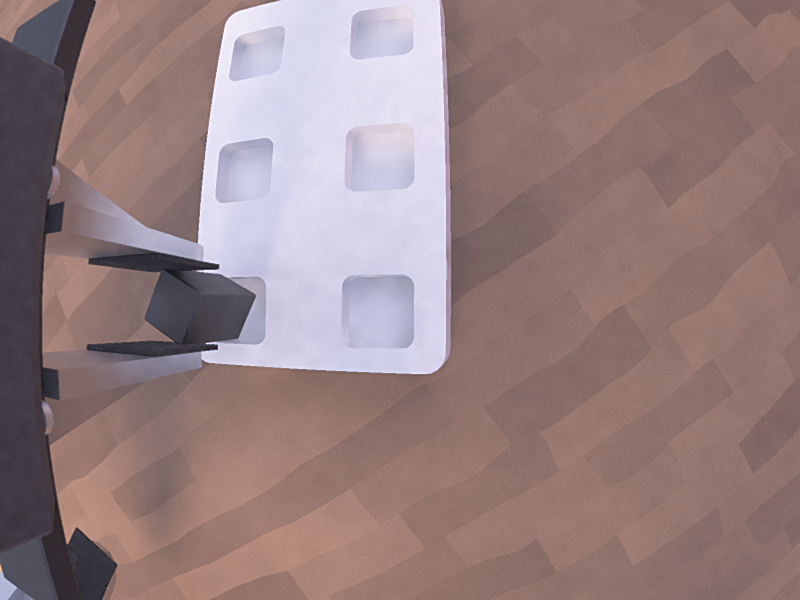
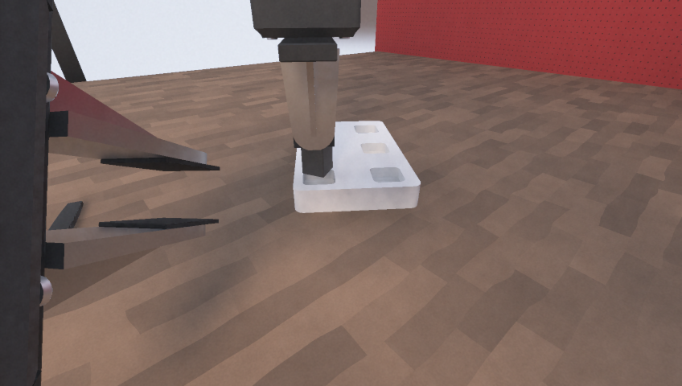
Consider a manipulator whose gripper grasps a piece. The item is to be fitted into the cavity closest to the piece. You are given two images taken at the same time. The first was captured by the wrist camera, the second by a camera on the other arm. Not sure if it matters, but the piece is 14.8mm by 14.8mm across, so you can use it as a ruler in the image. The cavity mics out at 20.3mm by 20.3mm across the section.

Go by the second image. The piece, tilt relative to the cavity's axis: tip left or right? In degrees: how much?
0°
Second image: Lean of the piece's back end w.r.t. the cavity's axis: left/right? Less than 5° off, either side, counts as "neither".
neither
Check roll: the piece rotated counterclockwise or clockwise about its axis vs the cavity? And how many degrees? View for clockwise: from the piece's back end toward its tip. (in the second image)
clockwise, 26°
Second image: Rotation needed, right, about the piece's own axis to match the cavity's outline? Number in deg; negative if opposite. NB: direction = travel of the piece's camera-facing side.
26
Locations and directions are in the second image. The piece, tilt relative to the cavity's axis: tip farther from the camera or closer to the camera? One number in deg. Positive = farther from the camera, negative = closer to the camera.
1
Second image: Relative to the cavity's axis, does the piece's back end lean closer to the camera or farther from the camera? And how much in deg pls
closer, 1°
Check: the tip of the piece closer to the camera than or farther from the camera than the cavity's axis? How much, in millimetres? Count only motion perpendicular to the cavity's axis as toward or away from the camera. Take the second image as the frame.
farther, 1.2 mm
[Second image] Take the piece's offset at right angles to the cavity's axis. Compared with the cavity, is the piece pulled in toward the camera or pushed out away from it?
Pushed out
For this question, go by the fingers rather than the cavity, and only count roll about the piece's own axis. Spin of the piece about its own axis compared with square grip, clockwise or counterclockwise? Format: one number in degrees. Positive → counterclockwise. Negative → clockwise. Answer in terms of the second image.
-26
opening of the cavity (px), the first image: [236, 310]
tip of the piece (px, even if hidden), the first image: [228, 306]
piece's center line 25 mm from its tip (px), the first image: [176, 306]
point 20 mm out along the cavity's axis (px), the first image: [198, 309]
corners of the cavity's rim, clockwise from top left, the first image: [210, 277], [266, 276], [265, 345], [209, 342]
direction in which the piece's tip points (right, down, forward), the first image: [0.21, 0.00, 0.98]
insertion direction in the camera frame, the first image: [0.21, 0.02, 0.98]
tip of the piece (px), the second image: [317, 170]
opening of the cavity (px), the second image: [318, 176]
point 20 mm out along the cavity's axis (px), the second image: [317, 147]
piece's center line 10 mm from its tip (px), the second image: [317, 156]
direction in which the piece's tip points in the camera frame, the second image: [-0.01, 0.84, 0.54]
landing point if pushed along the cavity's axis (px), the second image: [318, 176]
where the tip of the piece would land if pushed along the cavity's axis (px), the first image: [235, 306]
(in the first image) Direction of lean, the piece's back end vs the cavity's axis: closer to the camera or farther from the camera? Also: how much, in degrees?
0°
